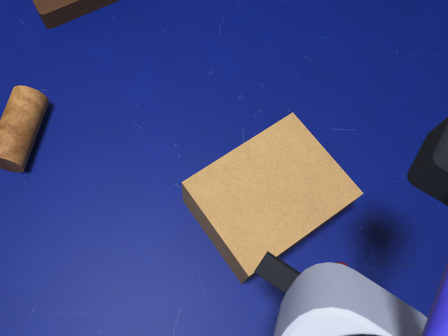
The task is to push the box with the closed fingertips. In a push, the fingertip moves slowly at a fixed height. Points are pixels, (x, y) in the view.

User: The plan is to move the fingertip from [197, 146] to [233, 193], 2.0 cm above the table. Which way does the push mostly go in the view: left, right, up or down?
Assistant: down

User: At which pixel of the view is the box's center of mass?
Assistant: [267, 197]

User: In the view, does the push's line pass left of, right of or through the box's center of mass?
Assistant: Left of it

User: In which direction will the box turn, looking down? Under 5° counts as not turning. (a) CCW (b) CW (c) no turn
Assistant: a
